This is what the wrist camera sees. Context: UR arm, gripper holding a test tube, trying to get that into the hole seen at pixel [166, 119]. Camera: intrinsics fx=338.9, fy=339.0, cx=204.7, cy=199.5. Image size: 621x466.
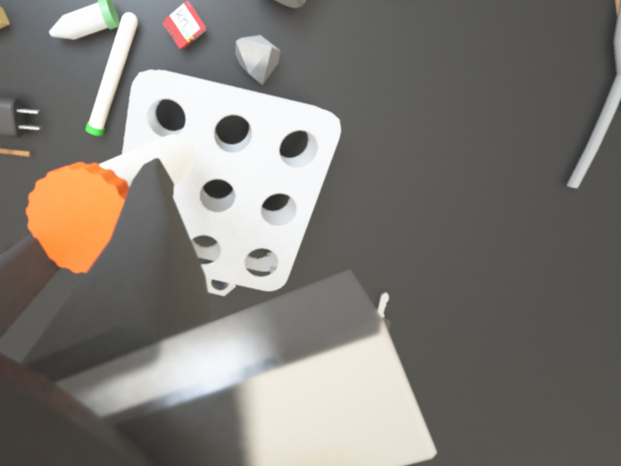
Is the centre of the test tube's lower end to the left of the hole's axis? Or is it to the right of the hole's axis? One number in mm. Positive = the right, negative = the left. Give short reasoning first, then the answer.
Leading end at (174, 155), hole at (166, 119)
Gap along the axis ≈ 31.8 mm
Pushed straight in, it lands at (181, 144)
Its miss has a component of 14.0 px to the right
Scale that way ≈ 1.49 px/mm
Offset = 14.0 / 1.49 = 9.4 mm
So: 9.4

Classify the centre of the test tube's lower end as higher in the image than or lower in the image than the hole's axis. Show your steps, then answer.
Leading end at (174, 155), hole at (166, 119)
Gap along the axis ≈ 31.8 mm
Pushed straight in, it lands at (181, 144)
Its miss has a component of 25.6 px toward the bottom of the picture
Scale that way ≈ 1.51 px/mm
Offset = 25.6 / 1.51 = 17.0 mm
So: Lower

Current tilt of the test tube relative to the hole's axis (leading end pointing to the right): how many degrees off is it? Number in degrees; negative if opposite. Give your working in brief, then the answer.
Leading end at (174, 155)
50 mm back along its center line: (149, 173)
If it were straight, that would be at (159, 181)
The difference has a component of 9.7 px to the left
At about 2.2 px/mm, that's 9.7 / 2.2 = 4.4 mm
Its back end leans asin(4.4 / 50) = 5° that way, so its leading end points to the right
So: 5

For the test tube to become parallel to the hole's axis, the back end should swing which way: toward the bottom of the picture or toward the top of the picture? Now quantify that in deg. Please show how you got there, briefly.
Leading end at (174, 155)
50 mm back along its center line: (149, 173)
If it were straight, that would be at (159, 181)
The difference has a component of 7.7 px toward the top of the picture
At about 2.13 px/mm, that's 7.7 / 2.13 = 3.6 mm
Its back end leans asin(3.6 / 50) = 4° that way, so its leading end points toward the bottom of the picture
So: Down, 4°

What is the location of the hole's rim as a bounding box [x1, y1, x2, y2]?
[147, 99, 185, 138]

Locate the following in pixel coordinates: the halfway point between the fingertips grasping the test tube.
(119, 195)

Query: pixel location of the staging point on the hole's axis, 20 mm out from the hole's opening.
(161, 123)

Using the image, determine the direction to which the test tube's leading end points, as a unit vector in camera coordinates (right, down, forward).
[0.14, -0.28, 0.95]

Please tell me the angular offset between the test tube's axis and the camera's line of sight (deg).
16°

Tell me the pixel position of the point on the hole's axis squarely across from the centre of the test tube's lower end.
(157, 126)
